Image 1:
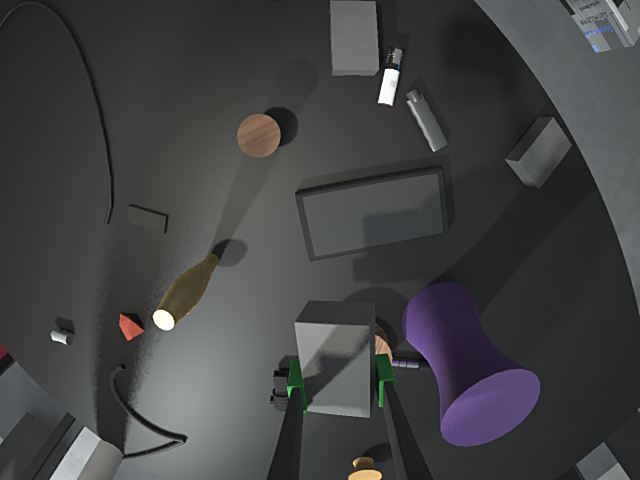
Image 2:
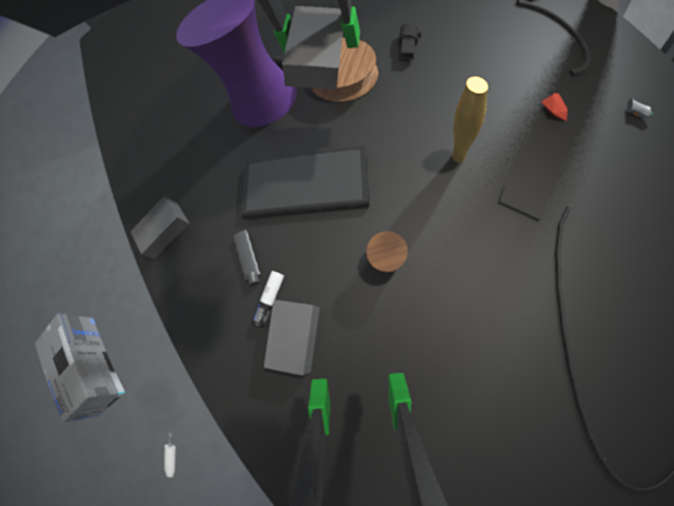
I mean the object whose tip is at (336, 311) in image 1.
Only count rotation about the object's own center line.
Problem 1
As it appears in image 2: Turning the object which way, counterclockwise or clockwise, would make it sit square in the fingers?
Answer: counterclockwise

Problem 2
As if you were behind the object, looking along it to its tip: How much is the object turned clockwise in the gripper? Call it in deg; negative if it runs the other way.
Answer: -14

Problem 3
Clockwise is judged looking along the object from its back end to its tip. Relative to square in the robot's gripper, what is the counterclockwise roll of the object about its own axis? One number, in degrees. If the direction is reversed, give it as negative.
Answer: 14

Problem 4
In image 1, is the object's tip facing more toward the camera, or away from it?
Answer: toward
